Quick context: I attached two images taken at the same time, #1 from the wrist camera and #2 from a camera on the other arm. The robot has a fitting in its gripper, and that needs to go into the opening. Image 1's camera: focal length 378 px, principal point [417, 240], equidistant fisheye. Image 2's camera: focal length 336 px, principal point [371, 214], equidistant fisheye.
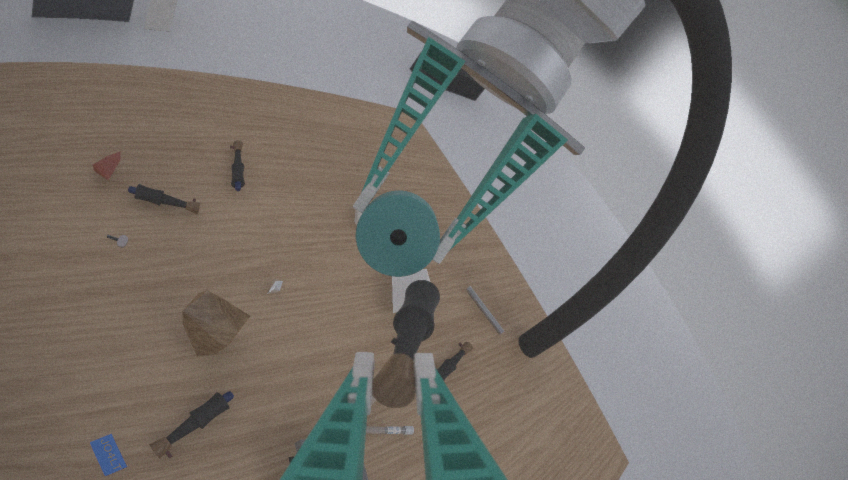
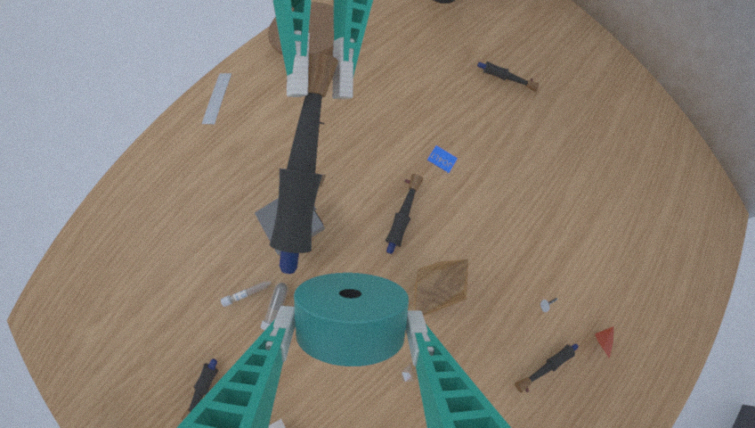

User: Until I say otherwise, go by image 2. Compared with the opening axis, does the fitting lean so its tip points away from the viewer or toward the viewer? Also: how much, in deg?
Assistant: toward, 3 degrees
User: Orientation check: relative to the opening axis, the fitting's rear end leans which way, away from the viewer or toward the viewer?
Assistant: away
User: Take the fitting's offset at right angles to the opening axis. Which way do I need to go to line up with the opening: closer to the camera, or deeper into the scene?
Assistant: Closer to the camera.
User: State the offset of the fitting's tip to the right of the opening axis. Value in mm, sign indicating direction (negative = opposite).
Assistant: -27
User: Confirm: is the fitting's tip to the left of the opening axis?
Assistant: yes
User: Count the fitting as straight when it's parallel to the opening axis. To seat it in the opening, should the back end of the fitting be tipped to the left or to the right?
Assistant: left
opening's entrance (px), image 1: [398, 237]
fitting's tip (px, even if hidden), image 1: [424, 288]
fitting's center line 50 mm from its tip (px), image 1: [412, 328]
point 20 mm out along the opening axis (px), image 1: [396, 247]
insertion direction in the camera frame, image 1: [-0.01, -0.26, 0.97]
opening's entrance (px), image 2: [350, 293]
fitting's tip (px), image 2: [287, 271]
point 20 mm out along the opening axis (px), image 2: [351, 247]
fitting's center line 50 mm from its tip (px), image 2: [302, 162]
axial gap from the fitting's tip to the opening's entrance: 2 mm
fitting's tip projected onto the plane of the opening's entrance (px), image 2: [287, 275]
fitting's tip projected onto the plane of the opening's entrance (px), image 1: [424, 287]
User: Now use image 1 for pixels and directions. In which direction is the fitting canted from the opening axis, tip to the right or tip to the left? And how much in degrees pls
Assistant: right, 8 degrees
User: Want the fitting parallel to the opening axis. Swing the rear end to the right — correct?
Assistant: yes
